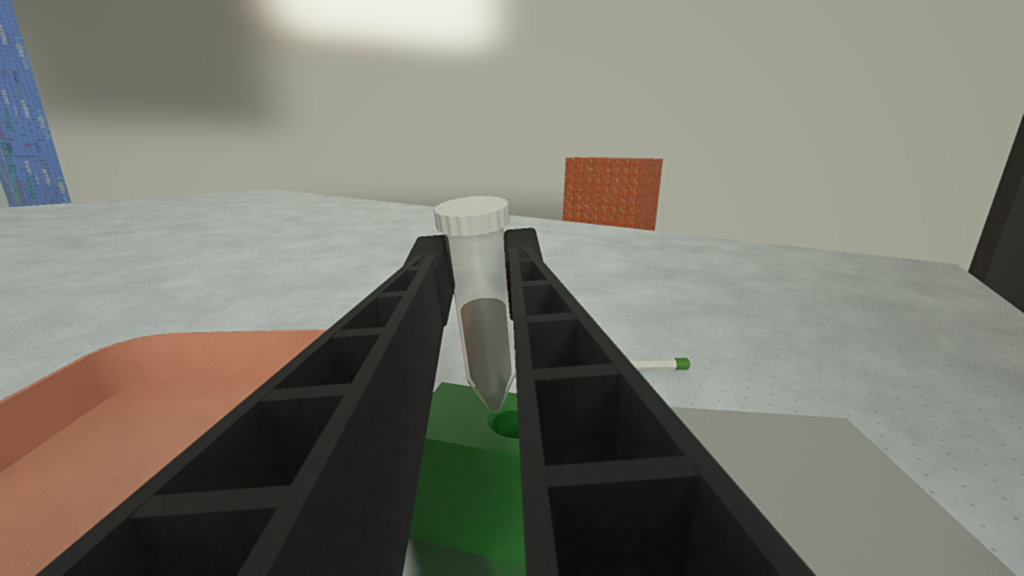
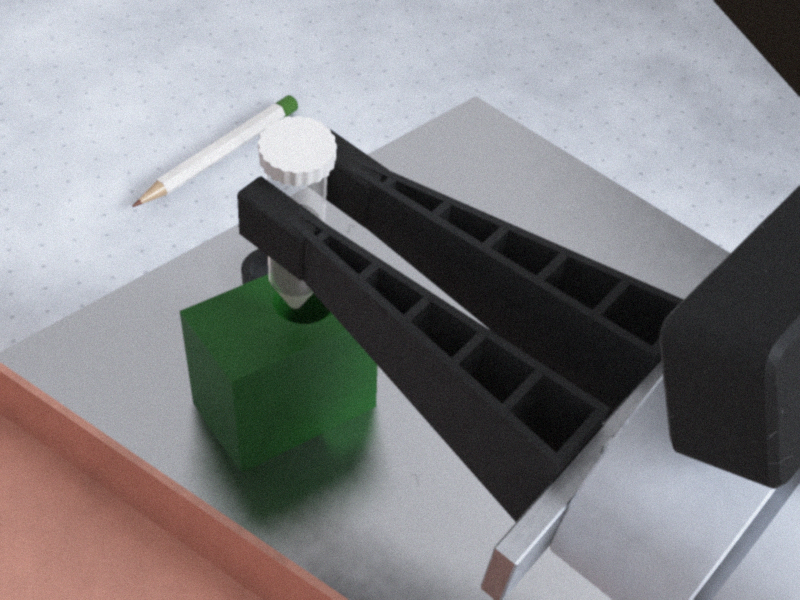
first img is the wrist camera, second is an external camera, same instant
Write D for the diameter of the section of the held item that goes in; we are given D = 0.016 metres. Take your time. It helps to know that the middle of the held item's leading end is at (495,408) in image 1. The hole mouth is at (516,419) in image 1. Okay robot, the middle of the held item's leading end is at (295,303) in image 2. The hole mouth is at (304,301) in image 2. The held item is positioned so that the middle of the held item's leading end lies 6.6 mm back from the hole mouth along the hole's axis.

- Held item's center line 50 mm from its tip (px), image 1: (479,274)
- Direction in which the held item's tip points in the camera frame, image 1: [0.07, 0.90, 0.44]
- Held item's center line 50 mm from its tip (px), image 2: (296,195)
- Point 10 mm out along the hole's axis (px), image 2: (304,278)
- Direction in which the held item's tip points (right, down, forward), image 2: [-0.08, 0.58, 0.81]
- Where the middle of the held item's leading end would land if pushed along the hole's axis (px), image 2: (295,318)
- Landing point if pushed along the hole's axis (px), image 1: (494,425)
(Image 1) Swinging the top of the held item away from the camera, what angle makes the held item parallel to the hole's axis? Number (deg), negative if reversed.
8.1
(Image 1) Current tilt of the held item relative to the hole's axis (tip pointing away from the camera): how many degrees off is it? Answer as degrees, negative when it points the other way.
8.1
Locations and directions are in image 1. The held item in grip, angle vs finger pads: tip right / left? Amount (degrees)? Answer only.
0.0 degrees
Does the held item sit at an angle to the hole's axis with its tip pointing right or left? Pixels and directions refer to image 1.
Right
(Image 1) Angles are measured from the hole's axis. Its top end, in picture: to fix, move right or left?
right
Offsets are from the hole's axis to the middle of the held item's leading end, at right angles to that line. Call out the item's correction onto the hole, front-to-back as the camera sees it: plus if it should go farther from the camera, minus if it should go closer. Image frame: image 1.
+3.3 mm
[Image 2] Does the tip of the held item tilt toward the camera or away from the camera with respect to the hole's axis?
Away
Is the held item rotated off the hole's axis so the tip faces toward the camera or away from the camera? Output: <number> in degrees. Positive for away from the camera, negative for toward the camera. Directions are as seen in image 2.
9.3
